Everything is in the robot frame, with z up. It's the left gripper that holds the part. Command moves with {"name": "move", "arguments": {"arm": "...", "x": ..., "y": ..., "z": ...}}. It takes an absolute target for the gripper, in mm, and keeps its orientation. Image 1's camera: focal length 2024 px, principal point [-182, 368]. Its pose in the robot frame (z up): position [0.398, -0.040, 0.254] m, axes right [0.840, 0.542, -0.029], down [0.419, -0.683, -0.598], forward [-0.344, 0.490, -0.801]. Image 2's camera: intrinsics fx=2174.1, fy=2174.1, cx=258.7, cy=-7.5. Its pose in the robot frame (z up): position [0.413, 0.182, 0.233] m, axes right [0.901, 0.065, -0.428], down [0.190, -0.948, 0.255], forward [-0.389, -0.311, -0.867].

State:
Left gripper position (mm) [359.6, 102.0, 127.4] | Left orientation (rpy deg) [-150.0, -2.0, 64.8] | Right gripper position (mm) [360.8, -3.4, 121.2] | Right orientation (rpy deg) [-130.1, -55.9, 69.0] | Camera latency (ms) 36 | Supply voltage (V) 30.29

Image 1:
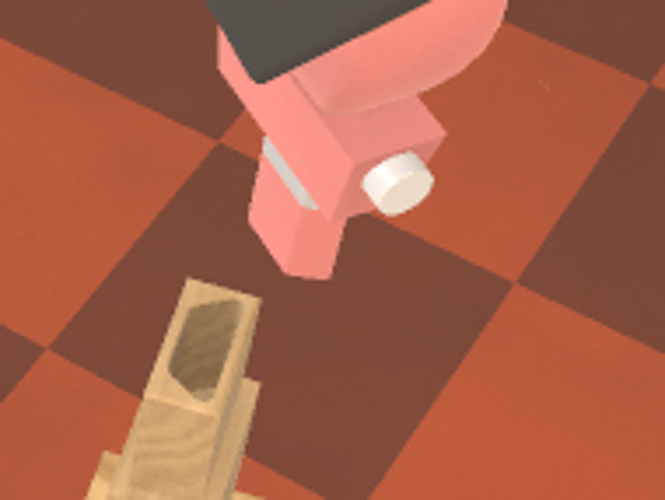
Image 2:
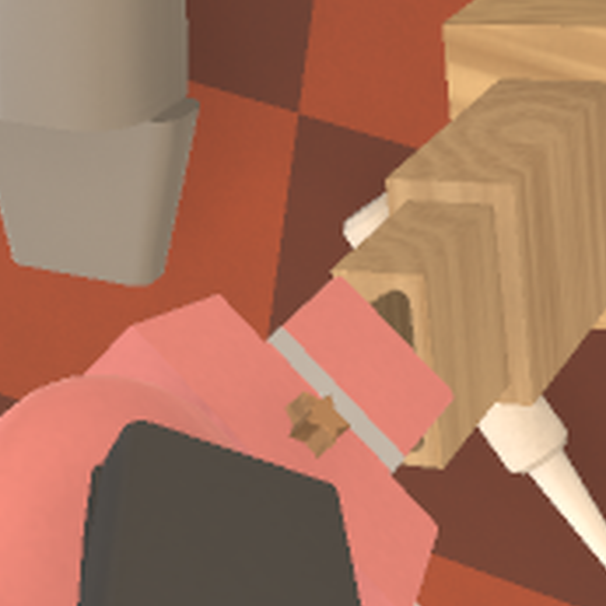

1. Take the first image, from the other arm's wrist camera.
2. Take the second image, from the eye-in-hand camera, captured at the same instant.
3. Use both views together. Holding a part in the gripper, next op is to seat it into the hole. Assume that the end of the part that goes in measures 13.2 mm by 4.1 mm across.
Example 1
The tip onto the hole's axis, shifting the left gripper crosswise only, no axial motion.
{"name": "move", "arguments": {"arm": "left", "x": 355.9, "y": 93.8, "z": 127.4}}
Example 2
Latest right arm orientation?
[-130.1, -55.9, 69.0]
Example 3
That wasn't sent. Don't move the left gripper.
{"name": "move", "arguments": {"arm": "left", "x": 359.6, "y": 102.0, "z": 127.4}}
